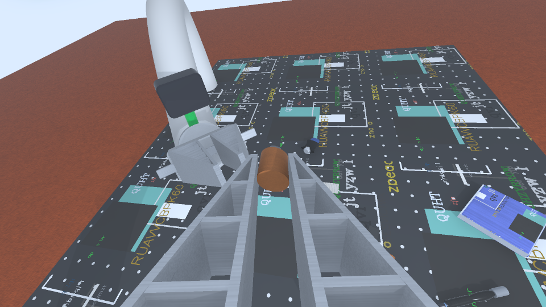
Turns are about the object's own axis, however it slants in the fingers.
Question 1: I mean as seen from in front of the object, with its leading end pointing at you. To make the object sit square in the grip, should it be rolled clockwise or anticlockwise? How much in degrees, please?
Clockwise, 18°
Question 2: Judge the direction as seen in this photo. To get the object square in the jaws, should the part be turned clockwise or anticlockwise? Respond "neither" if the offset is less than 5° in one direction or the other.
Anticlockwise
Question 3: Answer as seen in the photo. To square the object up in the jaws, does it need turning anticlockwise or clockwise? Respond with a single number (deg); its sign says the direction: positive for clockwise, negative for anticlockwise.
-18
